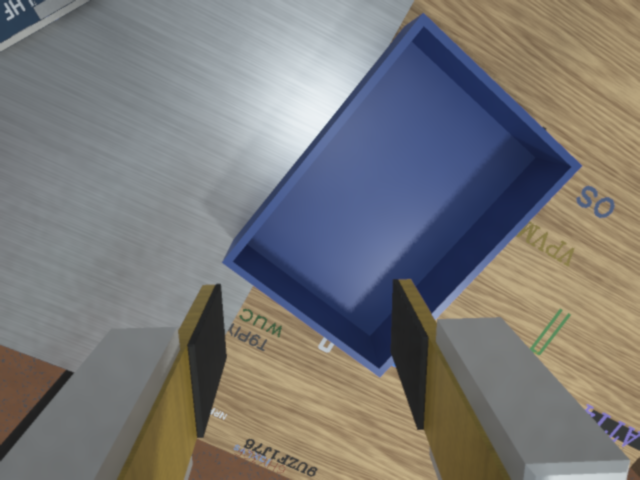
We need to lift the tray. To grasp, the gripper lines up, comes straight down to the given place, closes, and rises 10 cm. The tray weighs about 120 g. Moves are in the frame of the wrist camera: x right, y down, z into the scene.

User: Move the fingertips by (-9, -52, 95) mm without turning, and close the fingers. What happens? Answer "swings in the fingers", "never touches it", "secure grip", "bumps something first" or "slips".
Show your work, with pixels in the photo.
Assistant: Open fingertips: (244, 181) and (343, 179)
Their height above the table: 47 mm
Way in: clear.
Between the pads: nothing. They close 4 mm short of it.
Answer: never touches it
